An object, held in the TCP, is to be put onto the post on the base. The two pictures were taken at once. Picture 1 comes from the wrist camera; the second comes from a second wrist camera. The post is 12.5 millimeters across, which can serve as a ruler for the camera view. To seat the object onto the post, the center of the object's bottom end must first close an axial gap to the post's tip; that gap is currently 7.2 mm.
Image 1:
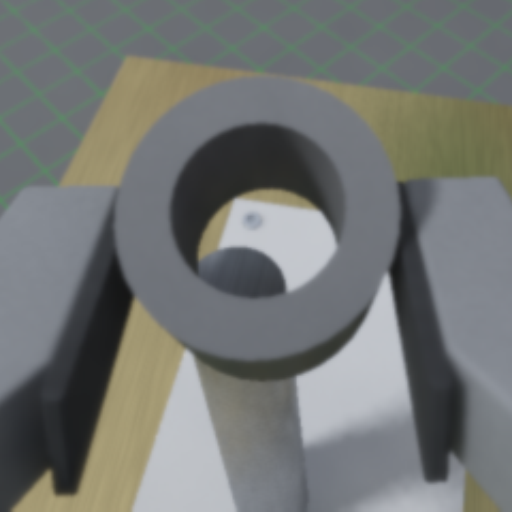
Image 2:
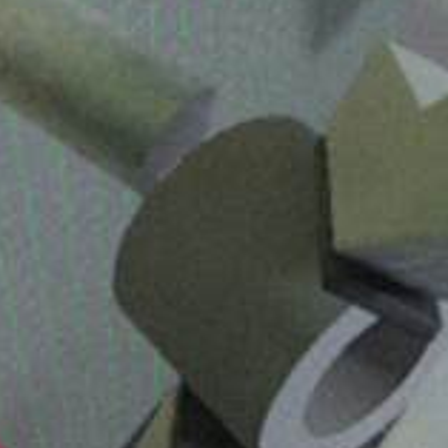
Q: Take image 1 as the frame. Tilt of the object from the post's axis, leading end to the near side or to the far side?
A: Far side

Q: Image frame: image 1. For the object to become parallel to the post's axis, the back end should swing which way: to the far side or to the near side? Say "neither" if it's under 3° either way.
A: Far side

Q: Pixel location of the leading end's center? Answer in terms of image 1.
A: [267, 258]

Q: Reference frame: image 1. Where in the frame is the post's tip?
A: [233, 293]

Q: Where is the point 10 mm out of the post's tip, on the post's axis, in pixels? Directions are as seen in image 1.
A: [224, 246]

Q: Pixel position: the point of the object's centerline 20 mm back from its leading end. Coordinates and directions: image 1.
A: [259, 210]

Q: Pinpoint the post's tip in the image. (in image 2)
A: [178, 142]

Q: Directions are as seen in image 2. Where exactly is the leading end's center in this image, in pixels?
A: [219, 222]

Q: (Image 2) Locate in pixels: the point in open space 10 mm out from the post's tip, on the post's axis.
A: [264, 199]

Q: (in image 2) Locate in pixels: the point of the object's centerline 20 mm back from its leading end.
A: [358, 359]

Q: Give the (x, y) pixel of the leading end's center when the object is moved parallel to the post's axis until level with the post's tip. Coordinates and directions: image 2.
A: [159, 182]

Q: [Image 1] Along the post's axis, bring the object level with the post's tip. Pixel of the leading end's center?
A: [272, 291]
